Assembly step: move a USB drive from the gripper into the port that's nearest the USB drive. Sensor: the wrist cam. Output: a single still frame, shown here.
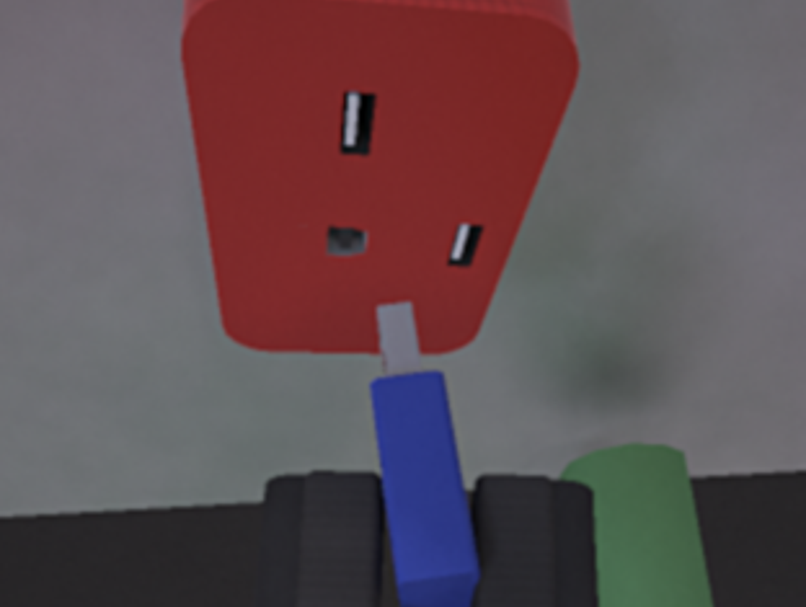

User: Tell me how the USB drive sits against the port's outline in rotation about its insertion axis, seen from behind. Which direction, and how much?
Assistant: Counterclockwise, 9 degrees
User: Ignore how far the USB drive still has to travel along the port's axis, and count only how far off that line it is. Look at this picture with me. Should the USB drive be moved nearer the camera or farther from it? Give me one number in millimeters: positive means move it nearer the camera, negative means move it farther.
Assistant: -4 mm
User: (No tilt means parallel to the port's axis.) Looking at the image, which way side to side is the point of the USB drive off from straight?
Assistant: Left
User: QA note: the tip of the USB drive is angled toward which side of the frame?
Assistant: Left
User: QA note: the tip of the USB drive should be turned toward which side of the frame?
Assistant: Right
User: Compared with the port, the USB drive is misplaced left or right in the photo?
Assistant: Right
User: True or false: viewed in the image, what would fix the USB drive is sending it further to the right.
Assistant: False
